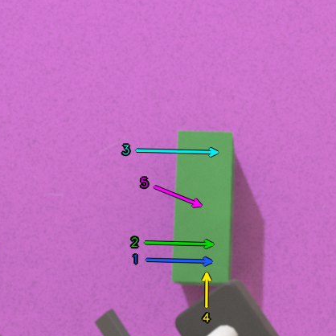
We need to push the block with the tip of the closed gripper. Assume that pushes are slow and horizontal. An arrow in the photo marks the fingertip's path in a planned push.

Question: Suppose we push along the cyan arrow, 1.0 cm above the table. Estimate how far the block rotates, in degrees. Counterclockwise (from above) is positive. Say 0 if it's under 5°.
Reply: -25
